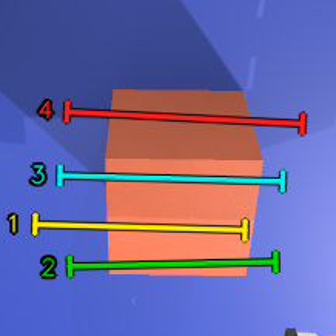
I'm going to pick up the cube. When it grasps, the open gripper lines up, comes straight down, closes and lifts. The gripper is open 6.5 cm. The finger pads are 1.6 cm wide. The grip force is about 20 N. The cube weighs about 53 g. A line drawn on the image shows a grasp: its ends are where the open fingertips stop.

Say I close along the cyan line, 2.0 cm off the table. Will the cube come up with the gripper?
Yes
